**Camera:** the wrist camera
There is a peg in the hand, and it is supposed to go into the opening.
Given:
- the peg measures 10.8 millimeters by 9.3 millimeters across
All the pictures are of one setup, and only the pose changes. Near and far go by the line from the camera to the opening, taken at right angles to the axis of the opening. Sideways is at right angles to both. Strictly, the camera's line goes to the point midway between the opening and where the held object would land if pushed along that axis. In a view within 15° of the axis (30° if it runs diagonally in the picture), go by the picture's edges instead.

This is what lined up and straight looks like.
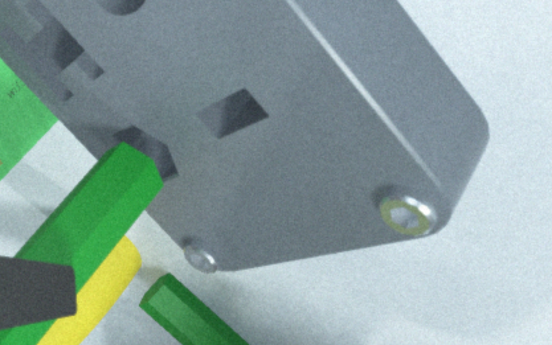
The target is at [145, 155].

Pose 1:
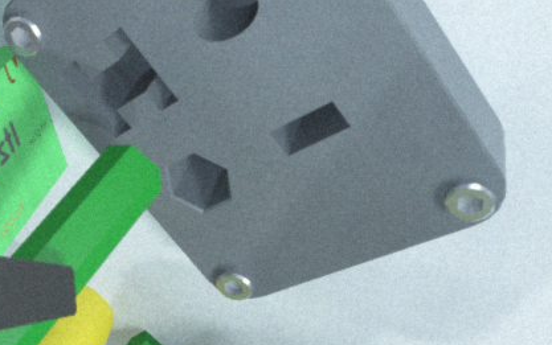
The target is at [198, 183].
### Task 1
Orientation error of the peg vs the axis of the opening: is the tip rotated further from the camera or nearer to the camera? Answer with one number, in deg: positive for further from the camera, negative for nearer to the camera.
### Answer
-18

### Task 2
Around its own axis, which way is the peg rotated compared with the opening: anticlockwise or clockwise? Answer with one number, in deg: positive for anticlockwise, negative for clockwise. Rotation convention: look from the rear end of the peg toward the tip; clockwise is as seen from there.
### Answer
-13
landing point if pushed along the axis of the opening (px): [156, 133]

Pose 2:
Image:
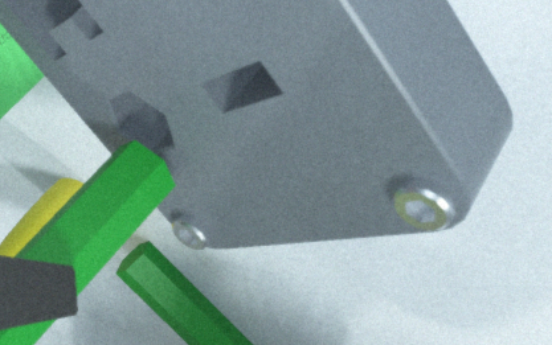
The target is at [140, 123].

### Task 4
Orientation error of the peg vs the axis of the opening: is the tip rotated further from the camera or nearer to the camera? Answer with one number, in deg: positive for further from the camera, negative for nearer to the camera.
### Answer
-6

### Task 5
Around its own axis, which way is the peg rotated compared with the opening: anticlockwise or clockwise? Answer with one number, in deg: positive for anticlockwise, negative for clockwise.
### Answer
5
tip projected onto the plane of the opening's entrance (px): [154, 157]

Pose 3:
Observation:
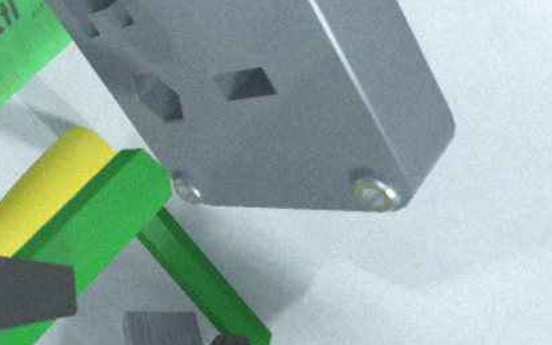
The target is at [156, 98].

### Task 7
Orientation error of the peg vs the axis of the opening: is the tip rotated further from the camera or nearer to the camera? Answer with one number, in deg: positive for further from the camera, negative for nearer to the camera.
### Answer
2

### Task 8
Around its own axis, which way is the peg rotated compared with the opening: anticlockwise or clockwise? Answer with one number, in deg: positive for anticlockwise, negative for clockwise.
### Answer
-2
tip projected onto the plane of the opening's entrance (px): [210, 103]
